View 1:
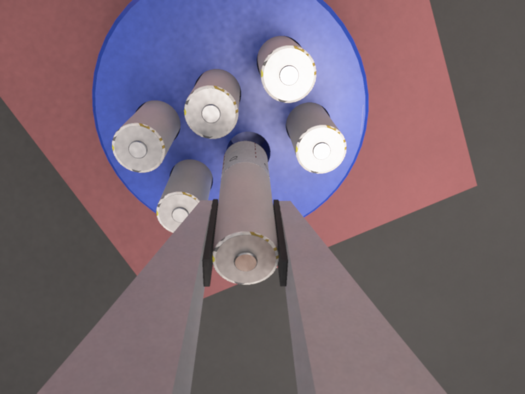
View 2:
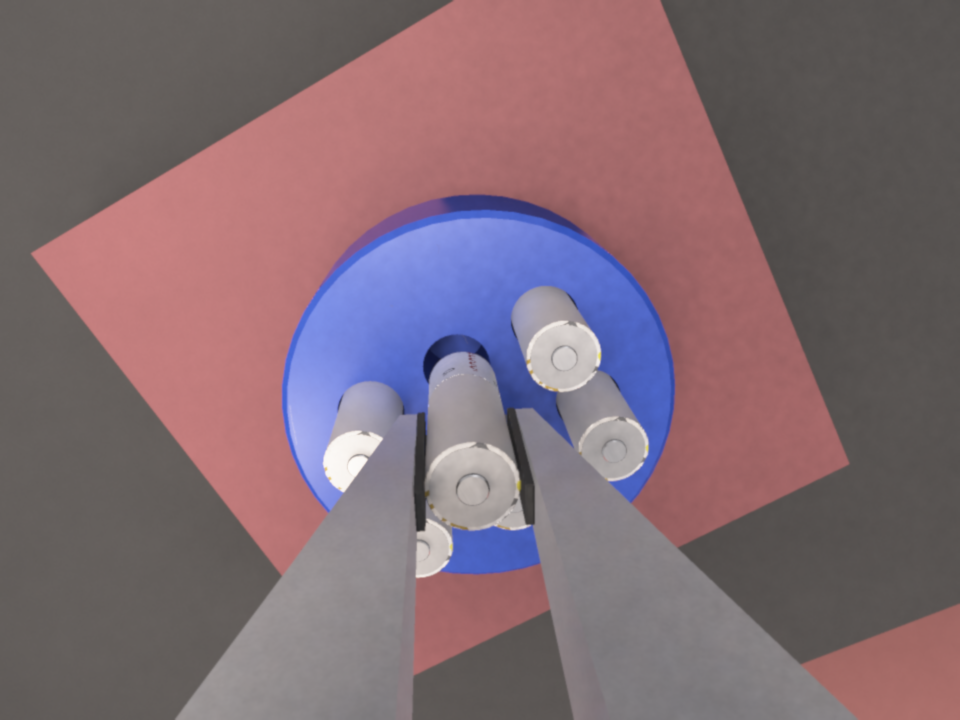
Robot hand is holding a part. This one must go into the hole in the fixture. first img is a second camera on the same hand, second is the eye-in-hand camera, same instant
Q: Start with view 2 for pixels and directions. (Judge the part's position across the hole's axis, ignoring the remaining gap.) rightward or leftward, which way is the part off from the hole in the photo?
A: rightward
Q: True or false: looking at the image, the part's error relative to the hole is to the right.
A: True
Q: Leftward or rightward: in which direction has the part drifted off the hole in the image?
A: Rightward
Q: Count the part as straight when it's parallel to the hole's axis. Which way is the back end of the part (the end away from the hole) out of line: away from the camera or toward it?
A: Toward it
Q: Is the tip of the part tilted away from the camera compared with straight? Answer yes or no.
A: yes
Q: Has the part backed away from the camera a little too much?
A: Yes
